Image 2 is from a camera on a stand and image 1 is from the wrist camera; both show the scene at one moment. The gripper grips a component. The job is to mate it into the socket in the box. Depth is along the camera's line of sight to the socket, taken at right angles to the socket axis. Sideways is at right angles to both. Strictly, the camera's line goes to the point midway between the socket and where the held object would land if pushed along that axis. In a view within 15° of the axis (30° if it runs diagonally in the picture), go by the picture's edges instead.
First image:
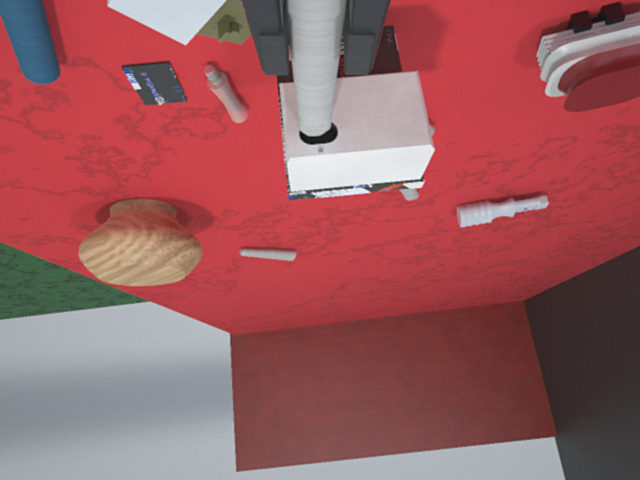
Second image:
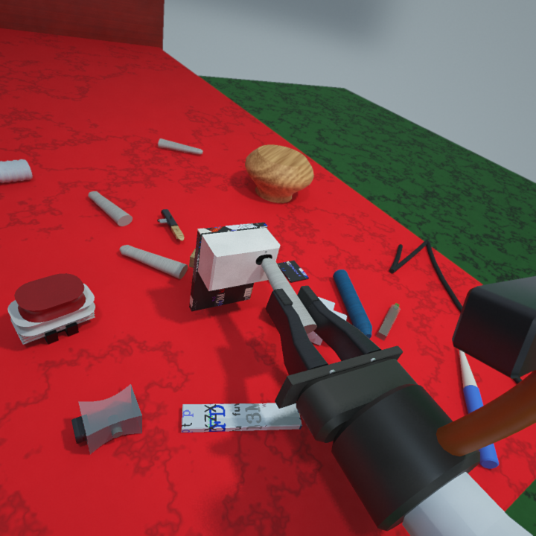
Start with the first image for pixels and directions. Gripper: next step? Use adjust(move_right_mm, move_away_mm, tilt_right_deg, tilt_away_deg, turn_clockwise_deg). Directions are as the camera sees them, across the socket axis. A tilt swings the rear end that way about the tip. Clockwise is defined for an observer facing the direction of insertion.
adjust(1.6, 0.1, -1, -8, 1)

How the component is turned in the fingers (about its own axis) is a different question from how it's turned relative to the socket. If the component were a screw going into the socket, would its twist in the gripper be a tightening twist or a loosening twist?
It would be a loosening twist of 7 degrees.

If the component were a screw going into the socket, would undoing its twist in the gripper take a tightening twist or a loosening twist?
It would take a tightening twist of 7 degrees.

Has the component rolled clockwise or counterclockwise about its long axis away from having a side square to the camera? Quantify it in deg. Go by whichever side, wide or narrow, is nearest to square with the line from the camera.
Counterclockwise, 7 degrees
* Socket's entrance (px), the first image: [318, 132]
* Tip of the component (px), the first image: [314, 131]
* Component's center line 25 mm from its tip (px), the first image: [315, 82]
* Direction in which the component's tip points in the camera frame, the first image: [-0.02, 0.44, 0.90]
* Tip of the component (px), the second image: [266, 260]
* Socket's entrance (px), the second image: [264, 259]
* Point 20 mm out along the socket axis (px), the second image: [275, 275]
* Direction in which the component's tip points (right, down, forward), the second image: [-0.40, -0.72, 0.57]
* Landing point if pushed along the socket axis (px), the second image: [265, 259]
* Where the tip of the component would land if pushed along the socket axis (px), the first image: [314, 132]

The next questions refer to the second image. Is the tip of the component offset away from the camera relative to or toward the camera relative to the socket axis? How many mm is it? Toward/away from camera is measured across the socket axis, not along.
Away, 1 mm

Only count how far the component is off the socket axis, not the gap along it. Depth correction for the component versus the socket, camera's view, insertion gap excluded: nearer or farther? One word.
nearer
